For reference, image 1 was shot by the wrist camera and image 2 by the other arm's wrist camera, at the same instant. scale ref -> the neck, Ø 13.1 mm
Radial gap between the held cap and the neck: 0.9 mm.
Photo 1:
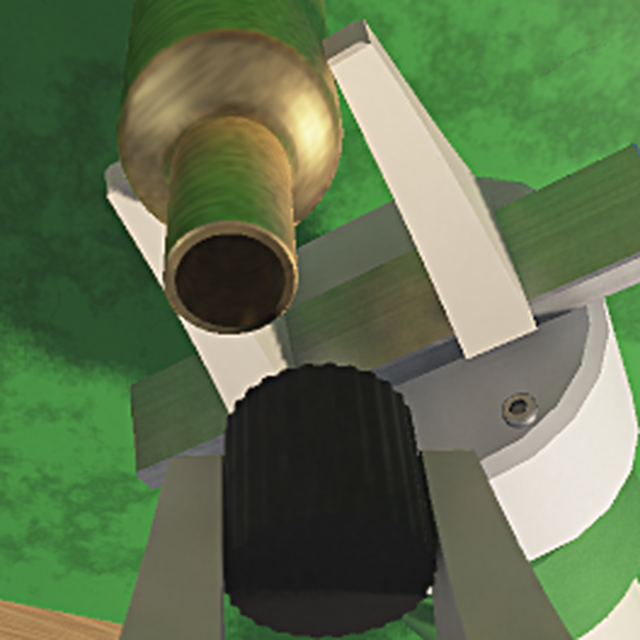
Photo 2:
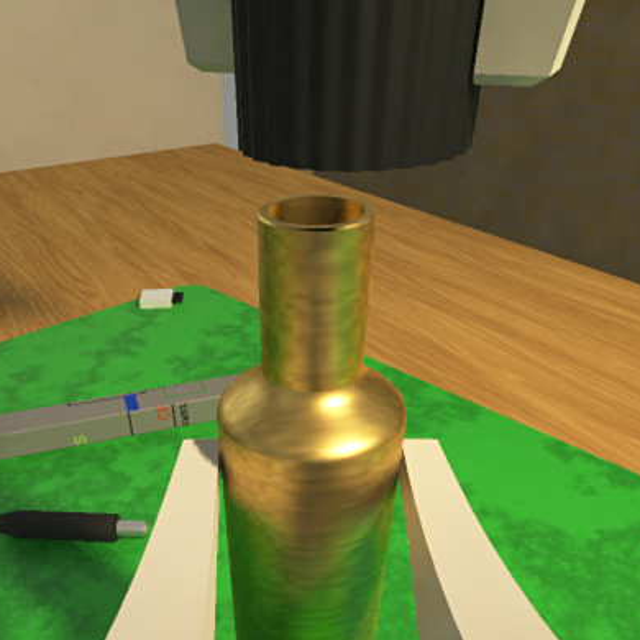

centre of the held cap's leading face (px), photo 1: (318, 435)
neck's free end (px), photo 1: (230, 282)
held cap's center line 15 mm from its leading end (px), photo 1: (326, 553)
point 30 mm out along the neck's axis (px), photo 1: (231, 520)
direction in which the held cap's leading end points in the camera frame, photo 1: [0.00, -0.79, 0.61]
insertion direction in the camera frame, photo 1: [-0.01, -0.79, 0.61]
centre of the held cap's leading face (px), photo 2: (352, 143)
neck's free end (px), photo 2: (316, 209)
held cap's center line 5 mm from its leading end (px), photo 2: (356, 71)
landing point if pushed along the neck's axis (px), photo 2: (346, 256)
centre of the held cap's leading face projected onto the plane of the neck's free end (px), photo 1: (312, 374)
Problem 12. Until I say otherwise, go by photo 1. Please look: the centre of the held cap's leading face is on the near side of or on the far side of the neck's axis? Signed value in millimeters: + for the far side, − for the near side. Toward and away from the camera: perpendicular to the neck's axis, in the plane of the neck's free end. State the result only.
12.2
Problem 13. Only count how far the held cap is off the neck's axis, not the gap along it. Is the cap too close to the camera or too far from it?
Too far
